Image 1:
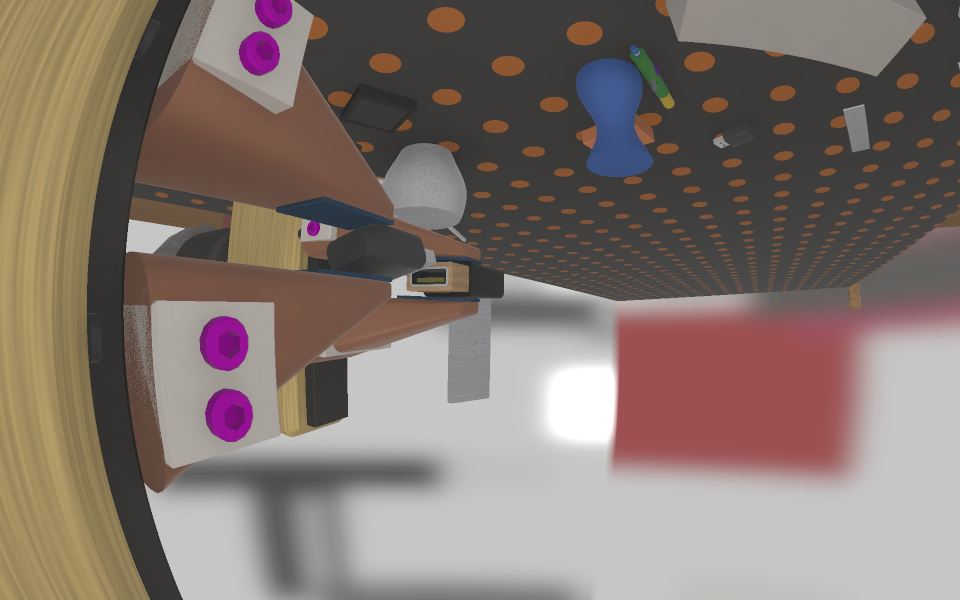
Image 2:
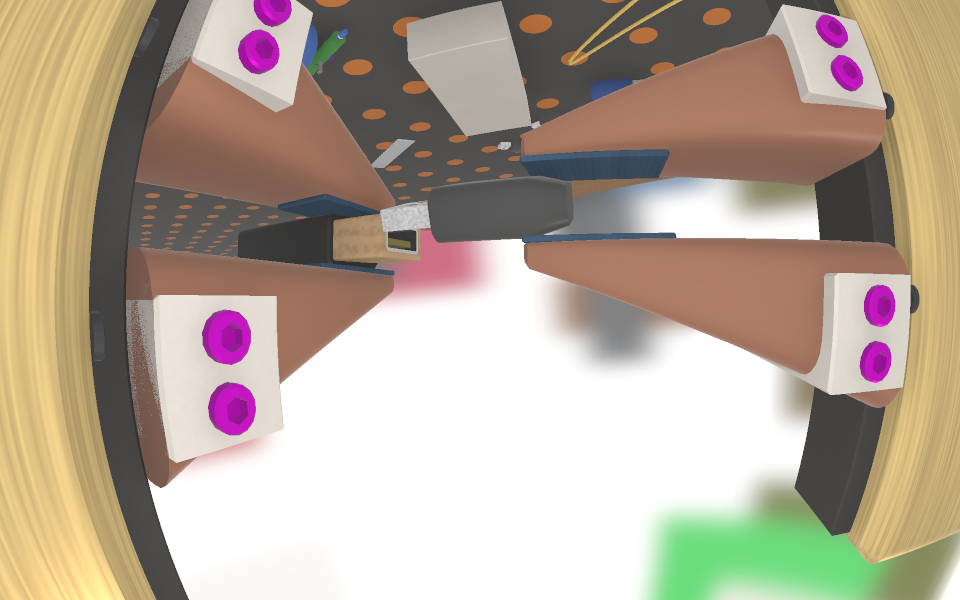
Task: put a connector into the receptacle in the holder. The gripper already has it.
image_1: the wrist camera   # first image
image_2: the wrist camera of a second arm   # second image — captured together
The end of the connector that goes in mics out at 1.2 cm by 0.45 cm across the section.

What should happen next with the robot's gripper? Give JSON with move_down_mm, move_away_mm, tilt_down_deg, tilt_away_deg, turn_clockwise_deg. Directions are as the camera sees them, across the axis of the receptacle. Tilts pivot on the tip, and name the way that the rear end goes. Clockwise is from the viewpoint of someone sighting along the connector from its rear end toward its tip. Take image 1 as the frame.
{"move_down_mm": 3.7, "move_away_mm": -4.0, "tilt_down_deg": 0, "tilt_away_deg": 0, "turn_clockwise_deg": 17}

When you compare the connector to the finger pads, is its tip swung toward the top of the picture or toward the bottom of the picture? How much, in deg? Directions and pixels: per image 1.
0 degrees

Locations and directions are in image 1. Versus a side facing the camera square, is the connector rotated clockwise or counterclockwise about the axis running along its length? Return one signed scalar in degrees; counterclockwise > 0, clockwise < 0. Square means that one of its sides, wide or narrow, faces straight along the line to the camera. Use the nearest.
29

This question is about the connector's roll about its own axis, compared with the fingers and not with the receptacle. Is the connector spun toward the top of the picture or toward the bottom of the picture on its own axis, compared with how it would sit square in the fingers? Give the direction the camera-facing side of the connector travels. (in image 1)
up
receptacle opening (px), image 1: (428, 276)
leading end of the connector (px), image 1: (419, 263)
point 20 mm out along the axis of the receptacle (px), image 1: (393, 271)
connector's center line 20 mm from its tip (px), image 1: (383, 256)
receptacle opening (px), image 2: (402, 238)
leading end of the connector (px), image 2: (395, 216)
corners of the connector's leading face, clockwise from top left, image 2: (378, 210), (407, 203), (410, 222), (382, 232)
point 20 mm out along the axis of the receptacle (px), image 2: (490, 232)
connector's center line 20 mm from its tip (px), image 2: (485, 208)
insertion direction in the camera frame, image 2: [-0.94, 0.00, 0.33]
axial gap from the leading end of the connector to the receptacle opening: 0 mm
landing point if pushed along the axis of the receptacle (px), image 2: (395, 216)
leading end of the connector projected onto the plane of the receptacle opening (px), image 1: (419, 263)
